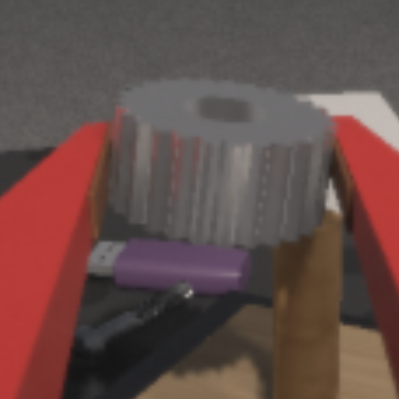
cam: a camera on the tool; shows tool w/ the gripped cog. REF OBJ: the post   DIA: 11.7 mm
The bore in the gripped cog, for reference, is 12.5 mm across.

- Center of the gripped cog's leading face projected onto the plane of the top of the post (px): (216, 261)
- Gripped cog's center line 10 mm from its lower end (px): (222, 140)
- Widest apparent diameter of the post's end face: 70 px
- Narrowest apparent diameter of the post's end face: 27 px
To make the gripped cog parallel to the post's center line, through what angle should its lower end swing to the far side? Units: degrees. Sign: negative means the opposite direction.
1
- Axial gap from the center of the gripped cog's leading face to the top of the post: 9.7 mm
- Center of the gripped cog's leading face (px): (214, 203)
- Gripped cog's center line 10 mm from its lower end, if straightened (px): (212, 140)
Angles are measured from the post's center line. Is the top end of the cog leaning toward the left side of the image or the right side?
Right side
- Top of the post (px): (306, 218)
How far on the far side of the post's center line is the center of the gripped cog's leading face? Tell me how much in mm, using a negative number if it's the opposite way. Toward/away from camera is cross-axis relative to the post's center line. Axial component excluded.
-16.2
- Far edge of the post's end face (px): (305, 205)
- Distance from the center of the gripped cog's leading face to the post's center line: 21.8 mm
